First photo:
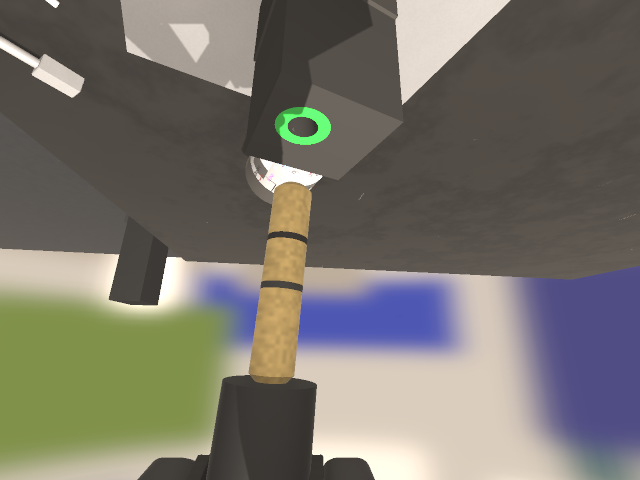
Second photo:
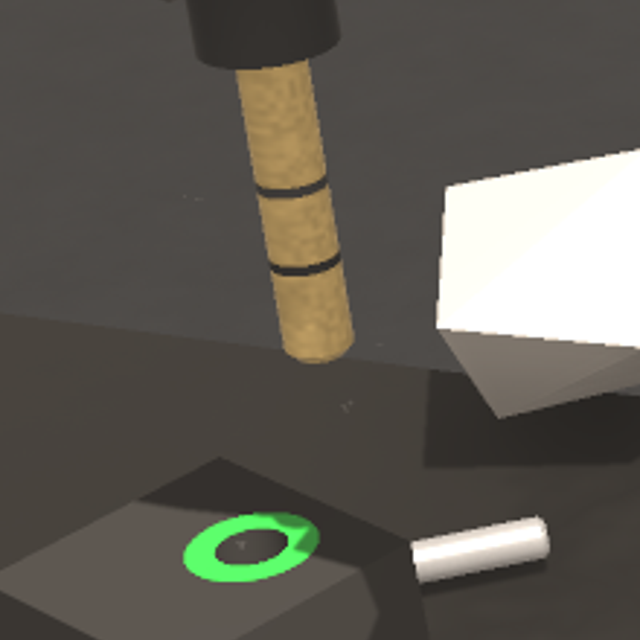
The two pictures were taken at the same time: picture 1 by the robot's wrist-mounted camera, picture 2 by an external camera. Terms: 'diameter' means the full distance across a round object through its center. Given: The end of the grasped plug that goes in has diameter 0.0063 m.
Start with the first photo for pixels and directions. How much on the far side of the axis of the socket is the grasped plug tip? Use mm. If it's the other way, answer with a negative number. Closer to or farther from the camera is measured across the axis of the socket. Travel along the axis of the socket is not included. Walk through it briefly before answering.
The first photo: tip at x=293, y=188, socket at x=302, y=127
The second photo: tip at x=320, y=352, socket at x=251, y=547
Let g be the gap along the axis, d the offset away from the first photo's camera, and s the offset to the right in the first photo
s ≈ -1.2 mm
In the first photo it looks 9.8 mm out along the axis: 0.78 g + 0.62 d + 0.01 s = 9.8
In the second photo it looks 9.7 mm across the axis (right is positive): -0.8 d - 0.6 s = 9.7
Solving: g = 21.5 mm, d = -11.2 mm
Answer: -11.2
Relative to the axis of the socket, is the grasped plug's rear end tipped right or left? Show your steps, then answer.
Tip at x=293, y=188
30 mm back along its center line: x=270, y=381
If it were straight, that would be at x=282, y=382
The difference has a component of 12.1 px left
At about 7.29 px/mm, that's 12.1 / 7.29 = 1.7 mm
Its rear end leans asin(1.7 / 30) = 3° that way, so its tip points right
Answer: Left
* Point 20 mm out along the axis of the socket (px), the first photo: x=298, y=207
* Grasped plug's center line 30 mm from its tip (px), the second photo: x=268, y=43
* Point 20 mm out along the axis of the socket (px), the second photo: x=211, y=361
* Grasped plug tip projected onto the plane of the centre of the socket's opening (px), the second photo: x=361, y=555
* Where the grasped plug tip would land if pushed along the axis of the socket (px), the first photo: x=299, y=88
